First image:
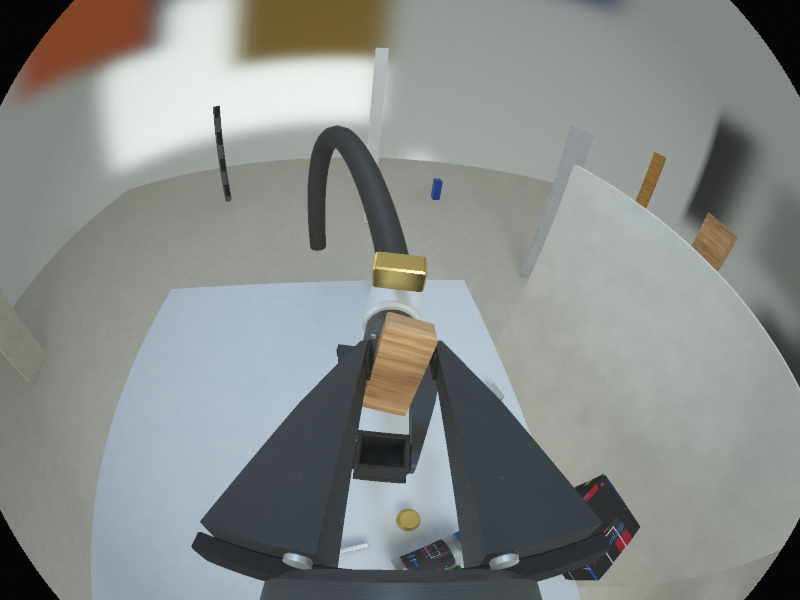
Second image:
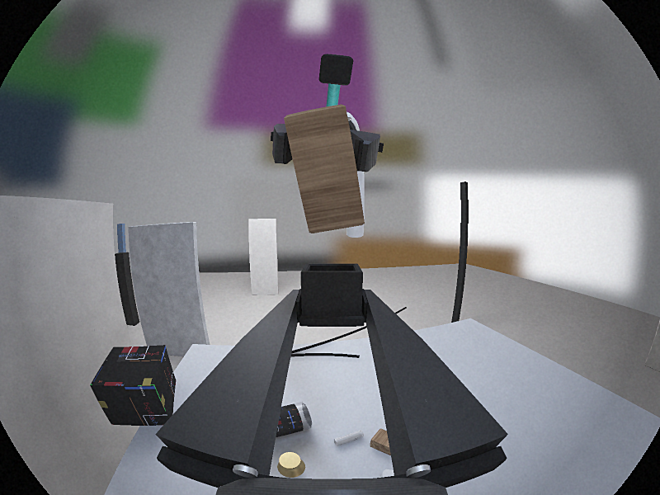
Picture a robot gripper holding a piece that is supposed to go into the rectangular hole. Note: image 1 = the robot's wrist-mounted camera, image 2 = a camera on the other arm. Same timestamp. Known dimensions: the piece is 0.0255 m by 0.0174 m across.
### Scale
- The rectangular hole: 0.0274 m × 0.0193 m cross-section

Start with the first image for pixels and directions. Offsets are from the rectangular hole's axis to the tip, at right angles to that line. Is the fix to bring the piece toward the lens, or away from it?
Toward the lens, 21 mm.

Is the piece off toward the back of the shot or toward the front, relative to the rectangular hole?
Toward the back

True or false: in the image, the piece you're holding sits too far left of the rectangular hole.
True

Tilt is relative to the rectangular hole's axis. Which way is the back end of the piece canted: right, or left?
It's canted right.

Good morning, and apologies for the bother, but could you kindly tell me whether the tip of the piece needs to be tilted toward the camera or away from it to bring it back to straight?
Away

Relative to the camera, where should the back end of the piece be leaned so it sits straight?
Toward the camera
